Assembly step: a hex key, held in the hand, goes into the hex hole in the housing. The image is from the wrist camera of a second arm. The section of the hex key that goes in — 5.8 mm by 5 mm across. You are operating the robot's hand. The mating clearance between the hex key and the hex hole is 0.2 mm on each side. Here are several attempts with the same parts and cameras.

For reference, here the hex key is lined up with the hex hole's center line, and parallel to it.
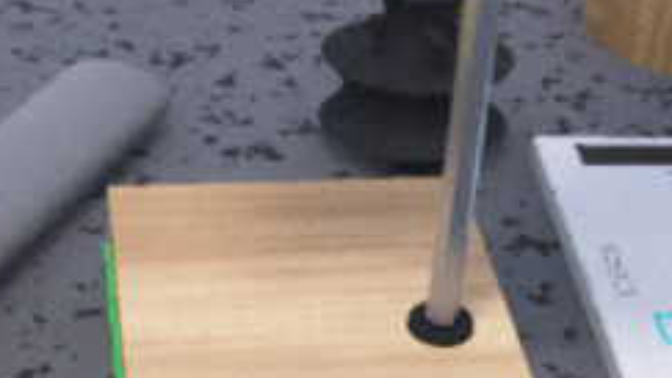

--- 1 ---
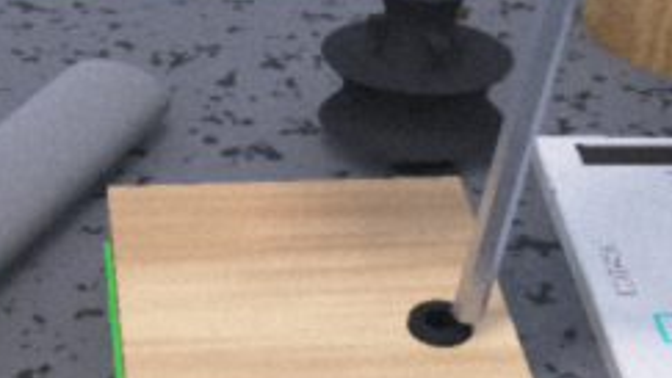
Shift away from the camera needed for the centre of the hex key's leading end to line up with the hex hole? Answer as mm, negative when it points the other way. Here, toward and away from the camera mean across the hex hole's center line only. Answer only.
0.8
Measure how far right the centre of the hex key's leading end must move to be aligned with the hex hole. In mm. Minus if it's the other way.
-4.3
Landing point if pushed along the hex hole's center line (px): (465, 324)

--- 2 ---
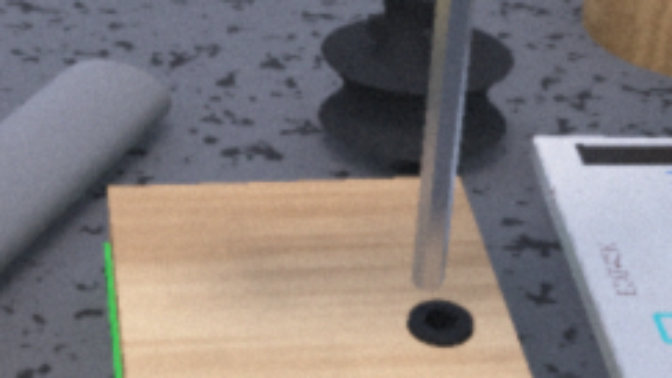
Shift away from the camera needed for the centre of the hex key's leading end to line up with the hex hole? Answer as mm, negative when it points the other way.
1.2
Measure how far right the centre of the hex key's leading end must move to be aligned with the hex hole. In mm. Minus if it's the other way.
3.1
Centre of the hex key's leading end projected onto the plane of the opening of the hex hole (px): (422, 320)

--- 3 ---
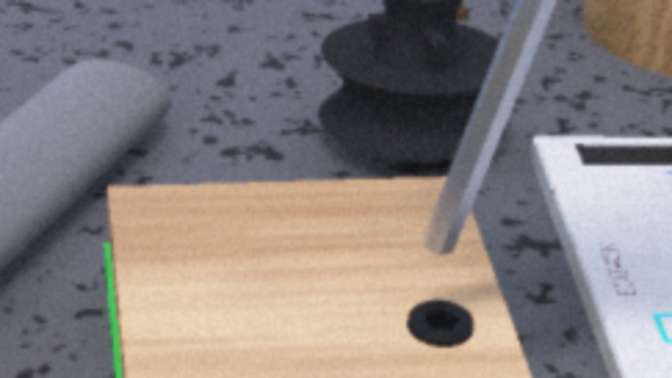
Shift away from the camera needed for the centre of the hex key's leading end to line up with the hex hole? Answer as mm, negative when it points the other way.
-3.3
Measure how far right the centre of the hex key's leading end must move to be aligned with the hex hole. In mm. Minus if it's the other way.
2.3
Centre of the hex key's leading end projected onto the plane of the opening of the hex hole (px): (429, 305)
